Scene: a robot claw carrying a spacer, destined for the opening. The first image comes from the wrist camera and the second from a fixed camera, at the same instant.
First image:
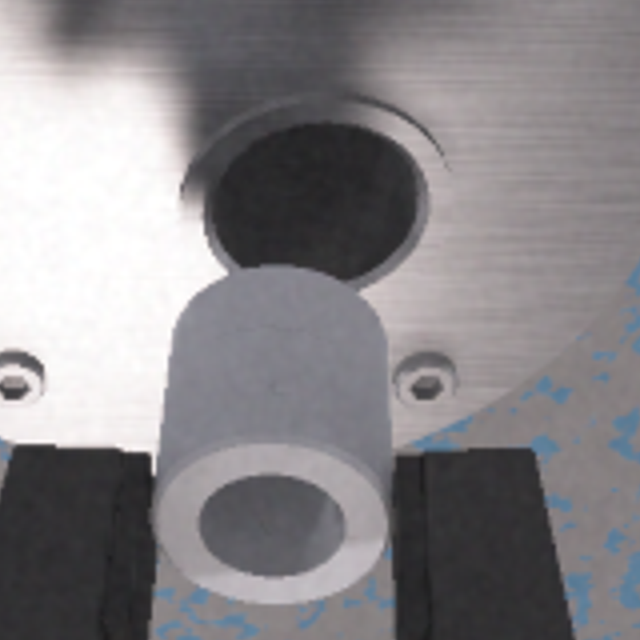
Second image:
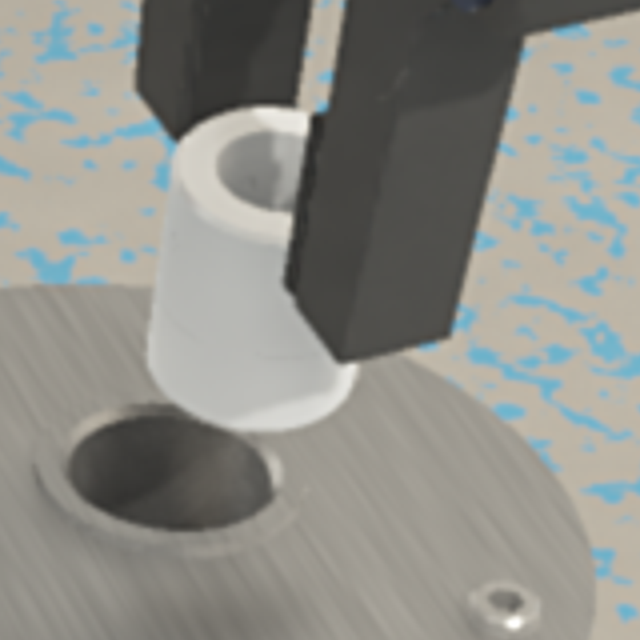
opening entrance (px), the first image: (317, 214)
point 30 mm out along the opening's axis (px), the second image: (204, 177)
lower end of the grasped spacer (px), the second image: (250, 360)
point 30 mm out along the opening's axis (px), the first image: (364, 452)
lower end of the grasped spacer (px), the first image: (279, 352)
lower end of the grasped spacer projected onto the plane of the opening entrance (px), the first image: (263, 252)

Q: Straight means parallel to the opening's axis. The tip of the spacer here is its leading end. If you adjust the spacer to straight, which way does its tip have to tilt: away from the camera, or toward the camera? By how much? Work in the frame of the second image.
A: Toward the camera, 8 degrees

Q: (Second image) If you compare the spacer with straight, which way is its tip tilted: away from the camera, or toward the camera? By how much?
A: Away from the camera, 8 degrees

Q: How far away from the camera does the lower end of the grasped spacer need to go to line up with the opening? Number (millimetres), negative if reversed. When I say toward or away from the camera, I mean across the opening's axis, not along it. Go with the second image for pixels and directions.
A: 2.0

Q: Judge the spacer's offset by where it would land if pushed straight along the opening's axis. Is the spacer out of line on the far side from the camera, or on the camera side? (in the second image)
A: On the camera side, 2.0 mm.

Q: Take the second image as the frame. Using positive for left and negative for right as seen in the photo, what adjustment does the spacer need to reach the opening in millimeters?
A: +5.8 mm

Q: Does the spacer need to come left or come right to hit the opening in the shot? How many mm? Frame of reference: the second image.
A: Left, 5.8 mm
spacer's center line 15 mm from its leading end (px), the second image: (271, 227)
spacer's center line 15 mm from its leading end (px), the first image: (274, 473)
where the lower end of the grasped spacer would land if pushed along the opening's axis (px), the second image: (234, 486)
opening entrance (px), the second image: (171, 465)
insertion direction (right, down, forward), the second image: [-0.06, 0.80, 0.60]
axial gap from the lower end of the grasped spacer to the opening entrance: 13.5 mm

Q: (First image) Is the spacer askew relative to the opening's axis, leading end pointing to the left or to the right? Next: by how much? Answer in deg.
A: 7 deg right

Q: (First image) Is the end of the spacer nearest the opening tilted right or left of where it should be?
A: right

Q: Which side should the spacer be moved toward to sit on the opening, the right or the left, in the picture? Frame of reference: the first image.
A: right

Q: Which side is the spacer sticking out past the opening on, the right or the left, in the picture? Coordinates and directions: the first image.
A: left
